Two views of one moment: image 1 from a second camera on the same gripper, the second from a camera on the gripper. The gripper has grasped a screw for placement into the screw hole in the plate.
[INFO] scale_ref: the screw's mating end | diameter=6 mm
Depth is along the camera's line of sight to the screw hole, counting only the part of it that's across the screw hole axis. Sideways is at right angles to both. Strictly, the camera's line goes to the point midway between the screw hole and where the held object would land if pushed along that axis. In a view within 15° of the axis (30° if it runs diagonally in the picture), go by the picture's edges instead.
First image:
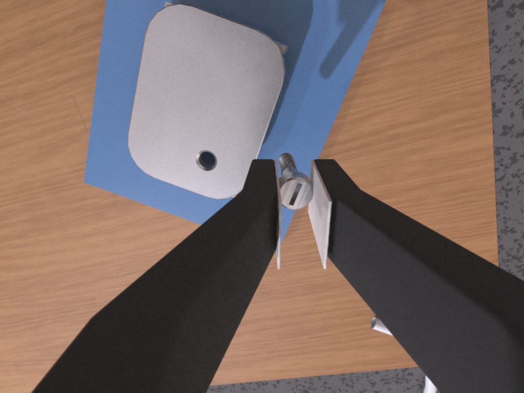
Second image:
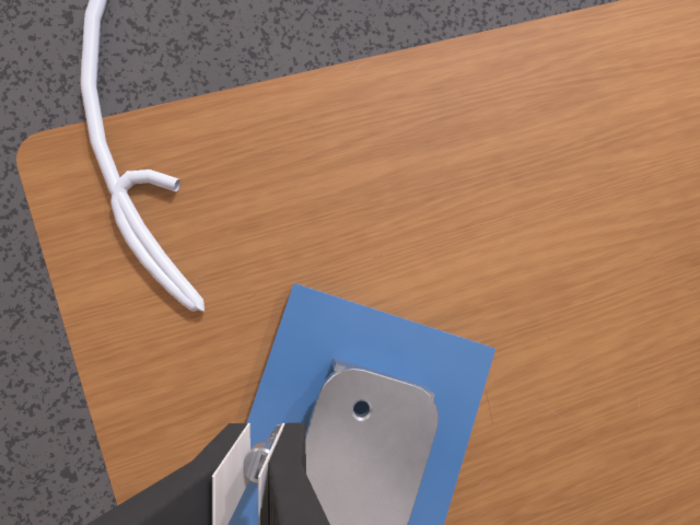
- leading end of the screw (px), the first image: (285, 159)
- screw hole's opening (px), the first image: (206, 160)
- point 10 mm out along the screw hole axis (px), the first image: (199, 168)
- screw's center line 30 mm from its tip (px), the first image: (295, 193)
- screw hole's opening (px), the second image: (361, 409)
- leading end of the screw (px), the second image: (281, 431)
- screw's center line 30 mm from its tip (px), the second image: (260, 465)
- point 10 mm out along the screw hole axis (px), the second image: (365, 418)
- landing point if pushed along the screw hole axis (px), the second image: (282, 423)
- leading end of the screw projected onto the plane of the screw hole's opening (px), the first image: (287, 154)
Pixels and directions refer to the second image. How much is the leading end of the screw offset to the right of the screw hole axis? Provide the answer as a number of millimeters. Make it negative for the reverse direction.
-34.3
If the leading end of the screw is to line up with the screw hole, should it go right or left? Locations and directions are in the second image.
right
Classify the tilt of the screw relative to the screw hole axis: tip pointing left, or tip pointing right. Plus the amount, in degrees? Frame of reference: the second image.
right, 9.0 degrees
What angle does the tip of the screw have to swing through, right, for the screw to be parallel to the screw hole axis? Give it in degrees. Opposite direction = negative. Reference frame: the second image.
-9.0
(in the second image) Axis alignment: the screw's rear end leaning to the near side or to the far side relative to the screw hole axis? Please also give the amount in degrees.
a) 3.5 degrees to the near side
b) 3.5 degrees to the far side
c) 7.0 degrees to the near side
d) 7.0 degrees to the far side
a
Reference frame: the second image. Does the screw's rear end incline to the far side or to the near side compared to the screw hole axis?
near side
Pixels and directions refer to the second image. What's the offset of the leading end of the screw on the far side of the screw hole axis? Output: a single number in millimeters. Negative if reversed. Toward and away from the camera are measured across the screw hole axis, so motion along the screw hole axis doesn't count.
0.1
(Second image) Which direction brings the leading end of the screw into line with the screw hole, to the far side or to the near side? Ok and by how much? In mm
near side, 0.1 mm
